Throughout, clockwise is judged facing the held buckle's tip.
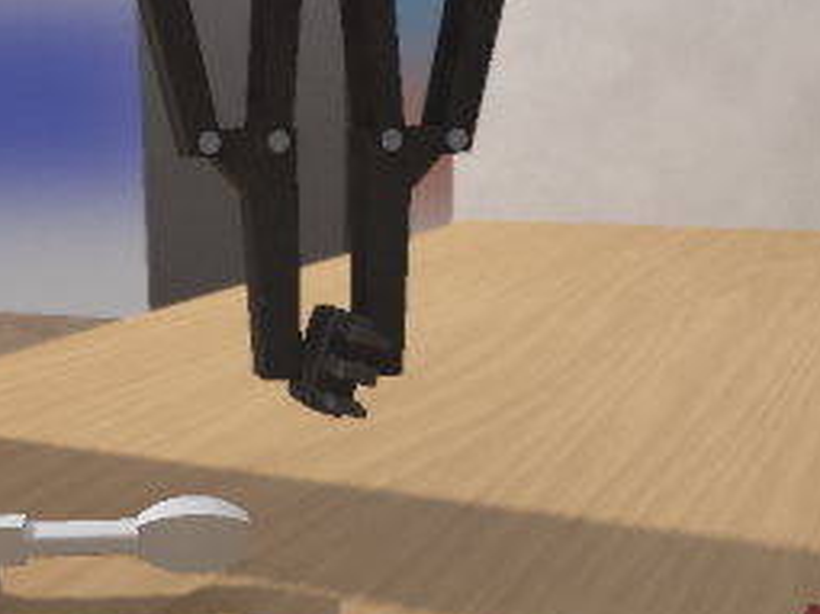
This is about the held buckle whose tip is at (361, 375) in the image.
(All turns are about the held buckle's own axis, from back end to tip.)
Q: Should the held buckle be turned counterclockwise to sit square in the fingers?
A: Yes
